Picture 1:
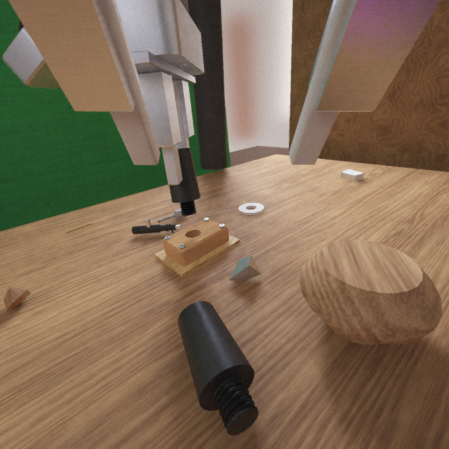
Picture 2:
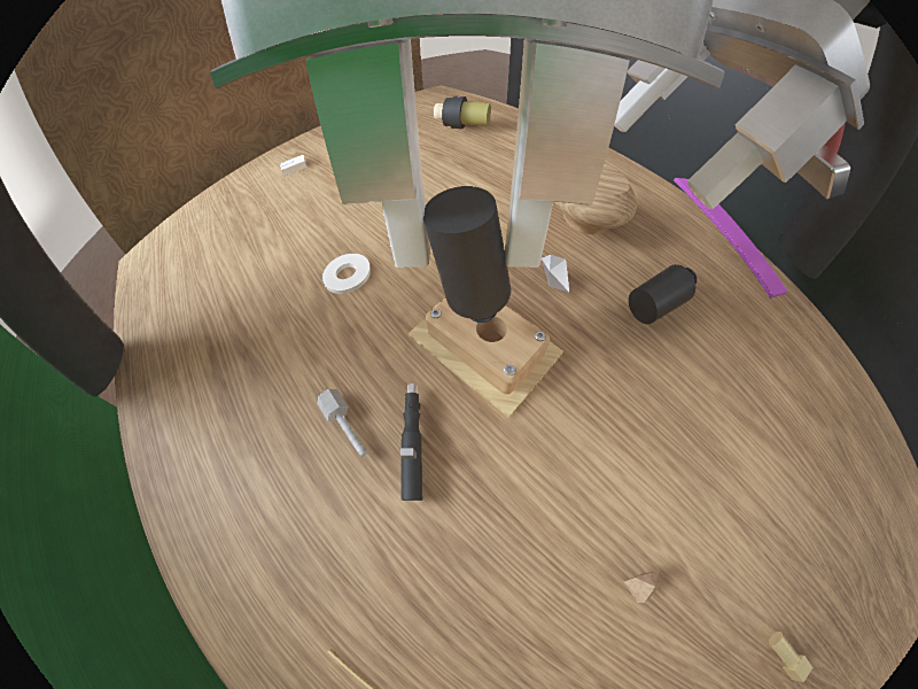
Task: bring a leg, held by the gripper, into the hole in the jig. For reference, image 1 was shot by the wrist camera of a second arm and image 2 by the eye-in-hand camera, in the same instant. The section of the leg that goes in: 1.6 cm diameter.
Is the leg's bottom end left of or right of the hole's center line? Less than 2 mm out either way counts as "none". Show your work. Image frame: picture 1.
Bottom at (189, 213), hole at (193, 233)
Gap along the axis ≈ 20.3 mm
Pushed straight in, it lands at (192, 231)
Its miss has a component of 0.3 px left
Scale that way ≈ 0.95 px/mm
Offset = 0.3 / 0.95 = 0.3 mm
Answer: none
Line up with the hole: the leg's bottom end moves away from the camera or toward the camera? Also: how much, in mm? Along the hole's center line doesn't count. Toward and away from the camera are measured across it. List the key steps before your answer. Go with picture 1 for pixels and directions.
Picture 1: bottom at (189, 213), hole at (193, 233)
Picture 2: bottom at (482, 309), hole at (491, 328)
Let g be the gap along the axis, d the offset away from picture 1's camera, and s the offset to the right in picture 1
s ≈ -0.3 mm
In picture 1 it looks 20.8 mm out along the axis: 0.88 g + 0.47 d = 20.8
In picture 2 it looks -5.5 mm across the axis (right is positive): -0.91 d - 0.42 s = -5.5
Solving: g = 20.3 mm, d = 6.2 mm
Answer: Toward, 6.2 mm
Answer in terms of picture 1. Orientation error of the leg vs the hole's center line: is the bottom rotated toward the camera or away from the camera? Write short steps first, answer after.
If it were straight, the leg would be seen about 67° from end-on
It's seen about 77° from end-on
Its top leans 77 - 67 = 10° away from the camera, so its bottom points toward the camera
Answer: Toward
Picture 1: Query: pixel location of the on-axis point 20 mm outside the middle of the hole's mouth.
(189, 216)
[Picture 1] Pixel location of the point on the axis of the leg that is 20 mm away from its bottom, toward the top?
(185, 194)
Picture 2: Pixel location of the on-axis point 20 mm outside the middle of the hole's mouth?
(494, 306)
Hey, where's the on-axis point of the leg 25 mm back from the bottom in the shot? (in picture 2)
(475, 277)
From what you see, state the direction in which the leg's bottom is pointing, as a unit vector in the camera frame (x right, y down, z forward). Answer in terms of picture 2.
[0.16, 0.43, 0.89]
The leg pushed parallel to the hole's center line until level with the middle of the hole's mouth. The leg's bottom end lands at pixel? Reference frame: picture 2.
(480, 332)
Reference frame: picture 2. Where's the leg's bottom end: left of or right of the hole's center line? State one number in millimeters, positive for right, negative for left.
-5.5
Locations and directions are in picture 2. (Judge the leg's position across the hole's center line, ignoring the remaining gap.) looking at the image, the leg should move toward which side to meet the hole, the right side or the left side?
the right side
